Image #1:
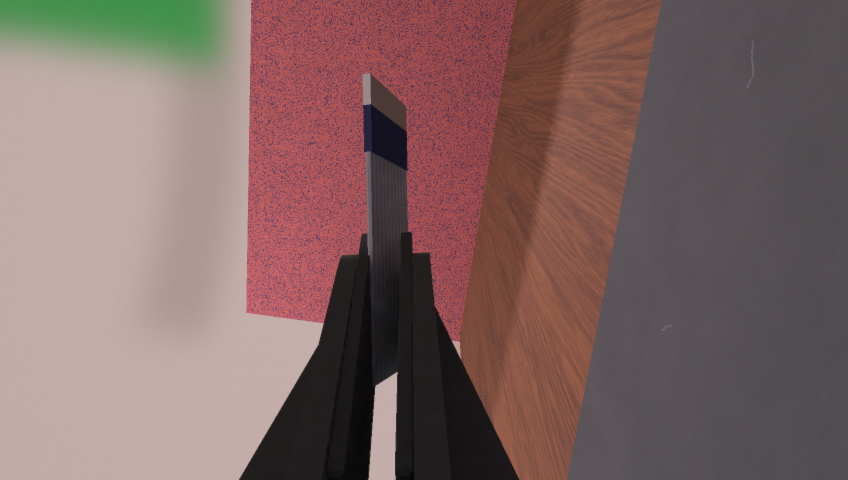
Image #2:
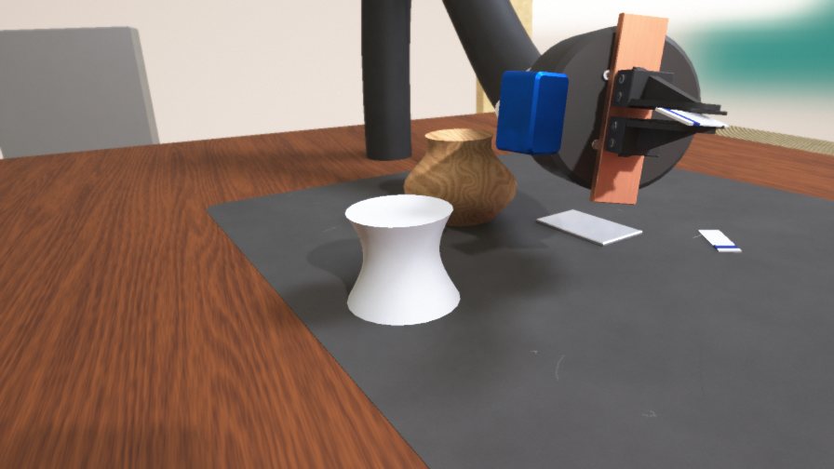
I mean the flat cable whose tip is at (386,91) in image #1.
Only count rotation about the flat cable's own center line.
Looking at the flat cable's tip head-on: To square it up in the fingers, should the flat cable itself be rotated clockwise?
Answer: No

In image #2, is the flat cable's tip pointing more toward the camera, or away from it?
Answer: Toward

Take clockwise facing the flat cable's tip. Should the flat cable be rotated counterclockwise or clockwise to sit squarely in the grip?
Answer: Counterclockwise
